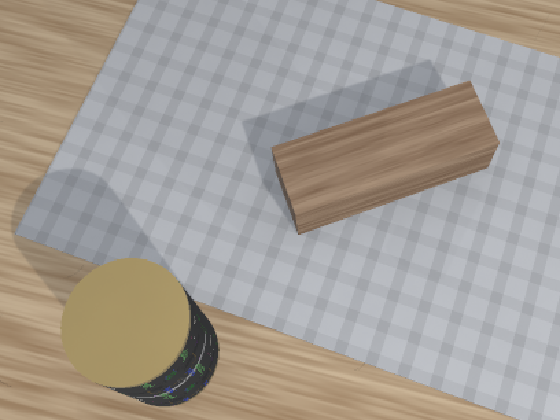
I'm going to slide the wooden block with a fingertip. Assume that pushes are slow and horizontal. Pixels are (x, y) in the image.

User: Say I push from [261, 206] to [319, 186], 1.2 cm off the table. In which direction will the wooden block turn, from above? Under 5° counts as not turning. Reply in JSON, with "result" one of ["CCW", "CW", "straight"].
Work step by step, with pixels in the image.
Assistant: In the image, it goes mostly right.
The center of mass is at [383, 158]. Projected to the push's height, it's at [382, 164].
The push's line passes through the center of mass.
Pushing right, through the center of mass, slides it with almost no turn.
Answer: {"result": "straight"}
